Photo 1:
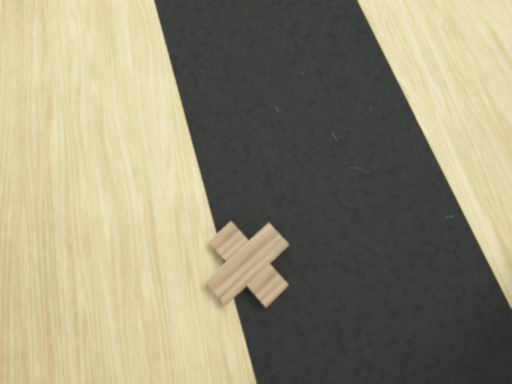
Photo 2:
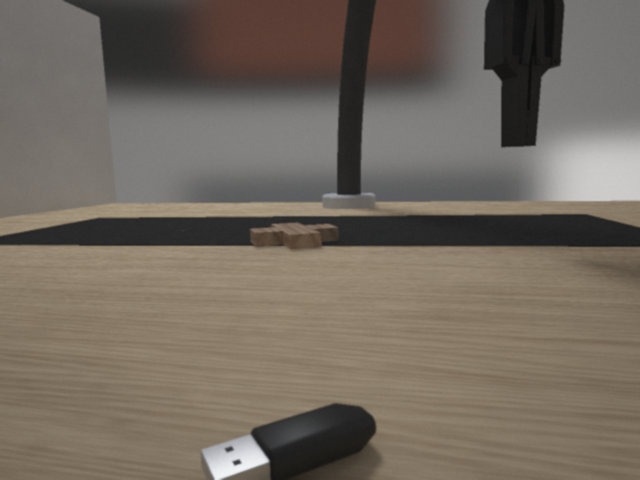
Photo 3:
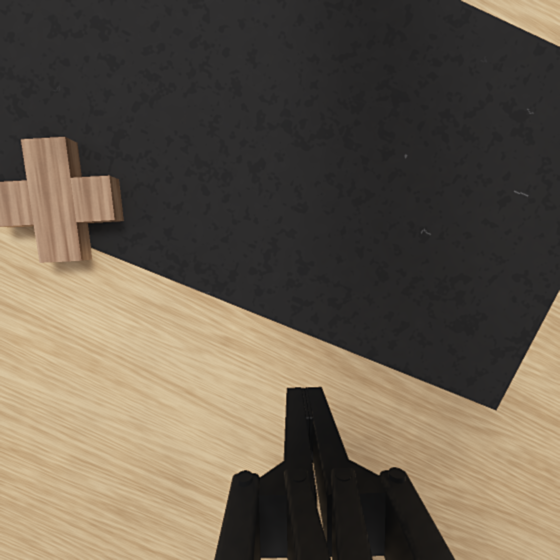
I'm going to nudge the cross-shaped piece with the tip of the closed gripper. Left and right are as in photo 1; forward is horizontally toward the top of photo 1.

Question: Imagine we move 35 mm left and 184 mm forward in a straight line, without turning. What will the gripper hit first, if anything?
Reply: Nothing
